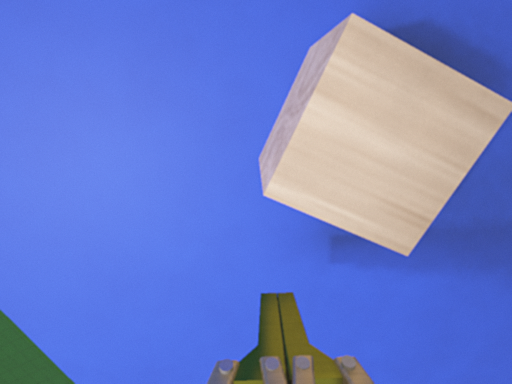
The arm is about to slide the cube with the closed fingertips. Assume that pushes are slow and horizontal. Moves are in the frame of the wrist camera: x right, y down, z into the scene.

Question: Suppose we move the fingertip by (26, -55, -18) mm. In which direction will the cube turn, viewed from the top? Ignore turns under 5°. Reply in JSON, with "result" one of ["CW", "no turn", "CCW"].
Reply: {"result": "no turn"}

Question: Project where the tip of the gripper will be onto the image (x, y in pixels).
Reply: (343, 195)

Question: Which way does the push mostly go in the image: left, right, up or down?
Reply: up

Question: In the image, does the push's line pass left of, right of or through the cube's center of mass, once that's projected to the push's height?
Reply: Through it
